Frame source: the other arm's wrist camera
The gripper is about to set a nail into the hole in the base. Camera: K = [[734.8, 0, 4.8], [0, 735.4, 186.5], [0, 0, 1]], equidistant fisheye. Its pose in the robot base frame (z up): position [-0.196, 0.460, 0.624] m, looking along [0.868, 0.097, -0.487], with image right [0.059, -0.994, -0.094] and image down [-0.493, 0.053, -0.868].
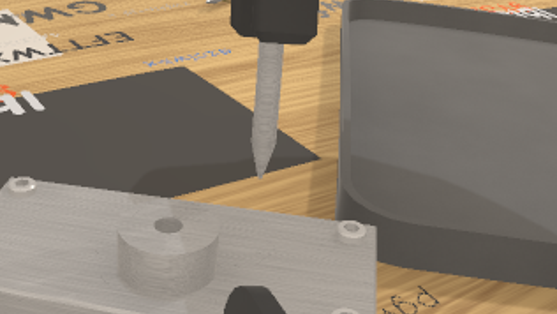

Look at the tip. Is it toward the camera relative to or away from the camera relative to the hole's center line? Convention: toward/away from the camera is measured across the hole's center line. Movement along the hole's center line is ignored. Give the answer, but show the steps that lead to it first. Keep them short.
Tip at (259, 178), hole at (168, 225)
Gap along the axis ≈ 2.4 mm
Pushed straight in, it lands at (258, 190)
Its miss has a component of 40.6 px away from the camera
Scale that way ≈ 2.81 px/mm
Offset = 40.6 / 2.81 = 14.4 mm
Answer: Away

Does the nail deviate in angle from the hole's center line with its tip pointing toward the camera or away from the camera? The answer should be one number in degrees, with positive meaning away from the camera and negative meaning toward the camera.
-14

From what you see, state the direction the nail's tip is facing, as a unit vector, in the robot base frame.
[-0.23, 0.09, -0.97]

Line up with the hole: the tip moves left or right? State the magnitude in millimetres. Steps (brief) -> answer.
Tip at (259, 178), hole at (168, 225)
Gap along the axis ≈ 2.4 mm
Pushed straight in, it lands at (258, 190)
Its miss has a component of 88.2 px right
Scale that way ≈ 5.36 px/mm
Offset = 88.2 / 5.36 = 16.5 mm
Answer: Left, 16.5 mm

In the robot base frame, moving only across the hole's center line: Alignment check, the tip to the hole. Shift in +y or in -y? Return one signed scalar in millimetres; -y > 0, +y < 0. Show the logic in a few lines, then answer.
Move right ≈ -16.5 mm, along [-0.22, -0.98, 0.00]
Move away from the camera ≈ -14.4 mm, along [0.98, -0.22, 0.00]
y: -16.5 × -0.98 + -14.4 × -0.22 = 19.3 mm
Answer: -19.3

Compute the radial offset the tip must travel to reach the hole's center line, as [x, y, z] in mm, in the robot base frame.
[-10.5, 19.2, 0.0]

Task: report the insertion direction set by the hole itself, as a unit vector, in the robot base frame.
[0.00, 0.00, -1.00]

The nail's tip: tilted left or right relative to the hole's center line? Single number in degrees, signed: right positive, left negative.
-2

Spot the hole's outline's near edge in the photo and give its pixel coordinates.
(167, 233)

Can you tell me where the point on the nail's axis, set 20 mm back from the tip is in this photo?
(269, 74)

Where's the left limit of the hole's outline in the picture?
(153, 224)

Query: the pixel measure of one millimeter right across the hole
5.6

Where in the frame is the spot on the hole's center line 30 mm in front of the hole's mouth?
(169, 65)

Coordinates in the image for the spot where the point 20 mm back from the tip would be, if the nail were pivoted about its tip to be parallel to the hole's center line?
(266, 80)
